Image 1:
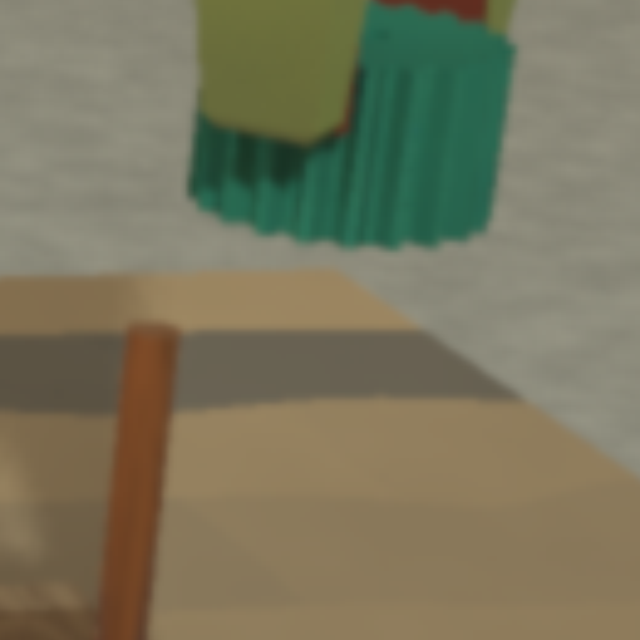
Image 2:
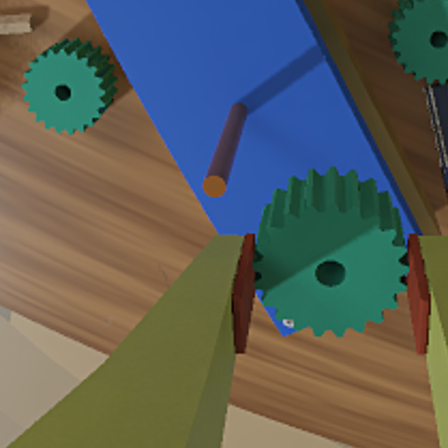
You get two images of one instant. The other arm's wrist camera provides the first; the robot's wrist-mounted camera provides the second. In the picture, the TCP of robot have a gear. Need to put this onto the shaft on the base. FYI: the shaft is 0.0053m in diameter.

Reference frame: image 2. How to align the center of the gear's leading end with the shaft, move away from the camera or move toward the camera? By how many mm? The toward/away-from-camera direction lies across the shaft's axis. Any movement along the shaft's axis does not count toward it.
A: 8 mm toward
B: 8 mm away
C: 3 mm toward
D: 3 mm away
C
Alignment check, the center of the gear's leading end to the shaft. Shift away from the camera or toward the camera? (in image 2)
Toward
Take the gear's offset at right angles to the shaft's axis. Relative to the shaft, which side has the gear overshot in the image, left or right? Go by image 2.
Right
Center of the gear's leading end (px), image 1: (337,205)
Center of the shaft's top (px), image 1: (153,329)
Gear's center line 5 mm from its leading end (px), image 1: (343,158)
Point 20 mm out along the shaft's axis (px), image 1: (174,131)
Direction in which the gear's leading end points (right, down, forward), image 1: [-0.04, 0.93, 0.38]
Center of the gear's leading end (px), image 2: (330,231)
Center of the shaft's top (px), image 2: (214,186)
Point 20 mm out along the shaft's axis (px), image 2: (201,225)
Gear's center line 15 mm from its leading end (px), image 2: (330,265)
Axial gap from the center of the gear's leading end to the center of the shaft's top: 9 mm
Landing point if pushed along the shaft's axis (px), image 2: (330,214)
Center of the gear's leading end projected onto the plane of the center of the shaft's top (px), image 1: (326,287)
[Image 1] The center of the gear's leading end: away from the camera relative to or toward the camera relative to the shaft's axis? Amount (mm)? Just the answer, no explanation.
Away, 21 mm
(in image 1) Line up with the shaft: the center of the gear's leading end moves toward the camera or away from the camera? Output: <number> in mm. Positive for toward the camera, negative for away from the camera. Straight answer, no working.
21
